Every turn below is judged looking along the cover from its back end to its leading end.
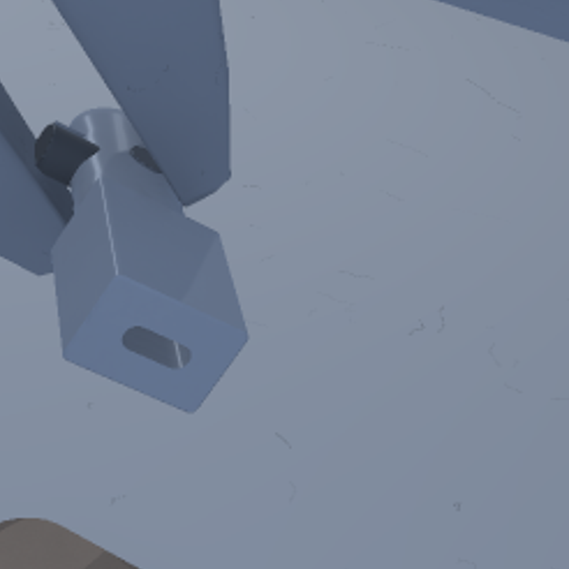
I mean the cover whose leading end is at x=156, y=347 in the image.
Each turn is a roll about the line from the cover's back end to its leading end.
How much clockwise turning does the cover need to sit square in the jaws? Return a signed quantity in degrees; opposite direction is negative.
-30

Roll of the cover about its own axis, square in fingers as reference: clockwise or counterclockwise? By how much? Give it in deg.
Clockwise, 30°

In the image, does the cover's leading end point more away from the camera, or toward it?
Toward
